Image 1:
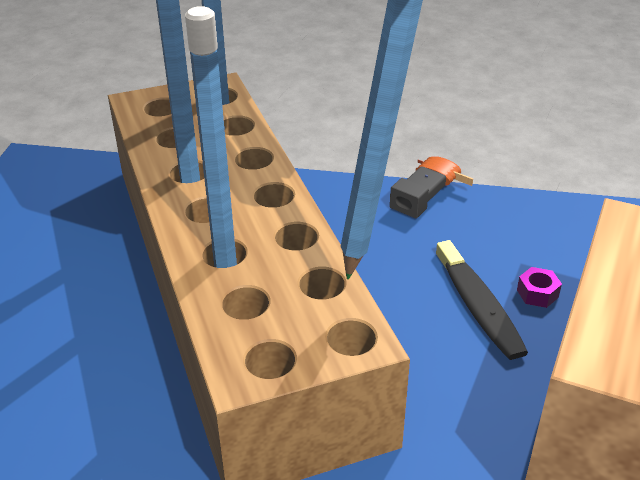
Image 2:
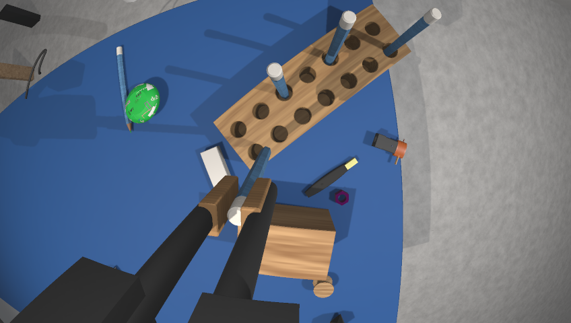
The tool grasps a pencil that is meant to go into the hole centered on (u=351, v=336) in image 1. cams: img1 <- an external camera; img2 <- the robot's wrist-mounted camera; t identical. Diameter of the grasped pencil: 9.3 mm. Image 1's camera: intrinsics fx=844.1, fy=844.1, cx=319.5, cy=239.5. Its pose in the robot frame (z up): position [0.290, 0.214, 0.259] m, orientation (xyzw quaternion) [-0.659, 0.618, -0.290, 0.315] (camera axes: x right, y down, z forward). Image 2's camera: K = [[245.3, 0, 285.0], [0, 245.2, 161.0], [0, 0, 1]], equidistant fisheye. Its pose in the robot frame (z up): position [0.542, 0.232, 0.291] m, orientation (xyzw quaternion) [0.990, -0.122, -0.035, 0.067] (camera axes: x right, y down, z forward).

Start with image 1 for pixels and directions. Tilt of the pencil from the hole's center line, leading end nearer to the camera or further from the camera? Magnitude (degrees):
Further, 1°
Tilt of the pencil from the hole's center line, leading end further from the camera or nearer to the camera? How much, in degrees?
Further, 1°
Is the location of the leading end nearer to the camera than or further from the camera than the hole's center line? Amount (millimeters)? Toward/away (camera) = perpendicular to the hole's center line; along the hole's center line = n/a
Further, 14.6 mm
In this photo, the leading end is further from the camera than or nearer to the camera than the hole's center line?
Further
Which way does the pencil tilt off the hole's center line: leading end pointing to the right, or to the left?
Left
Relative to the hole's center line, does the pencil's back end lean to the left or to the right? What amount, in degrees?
Right, 8°
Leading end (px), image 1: (347, 278)
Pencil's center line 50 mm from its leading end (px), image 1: (371, 161)
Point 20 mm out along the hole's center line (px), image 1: (352, 294)
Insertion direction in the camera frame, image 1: [0.01, 0.77, 0.63]
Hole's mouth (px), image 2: (256, 152)
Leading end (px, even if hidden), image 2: (267, 147)
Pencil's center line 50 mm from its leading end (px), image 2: (261, 162)
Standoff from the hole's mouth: 13.6 mm
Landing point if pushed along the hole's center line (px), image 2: (269, 146)
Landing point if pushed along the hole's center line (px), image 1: (347, 306)
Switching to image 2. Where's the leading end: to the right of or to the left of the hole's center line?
Right
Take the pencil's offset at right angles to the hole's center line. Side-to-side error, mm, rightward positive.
13.6 mm
